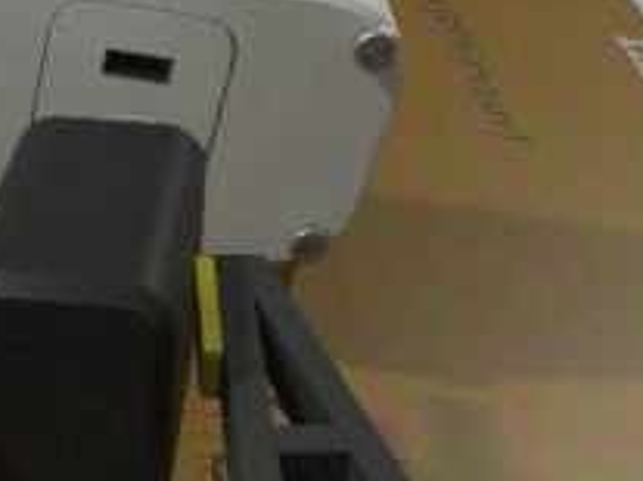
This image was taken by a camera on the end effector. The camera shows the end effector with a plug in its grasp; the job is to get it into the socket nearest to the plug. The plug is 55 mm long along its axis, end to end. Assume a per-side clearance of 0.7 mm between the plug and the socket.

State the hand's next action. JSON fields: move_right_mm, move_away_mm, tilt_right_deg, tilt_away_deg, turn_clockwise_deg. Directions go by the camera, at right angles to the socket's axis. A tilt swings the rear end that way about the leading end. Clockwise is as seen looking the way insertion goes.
{"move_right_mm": 0.1, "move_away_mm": -0.8, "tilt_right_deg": 8, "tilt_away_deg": 10, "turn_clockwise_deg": 10}
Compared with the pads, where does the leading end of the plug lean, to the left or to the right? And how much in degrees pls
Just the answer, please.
8° right
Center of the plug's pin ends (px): [129, 170]
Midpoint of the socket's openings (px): [127, 111]
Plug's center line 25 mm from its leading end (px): [100, 268]
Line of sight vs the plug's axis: 25°
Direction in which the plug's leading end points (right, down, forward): [0.14, -0.50, 0.86]
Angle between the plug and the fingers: 12°
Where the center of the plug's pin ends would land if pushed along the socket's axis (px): [126, 117]
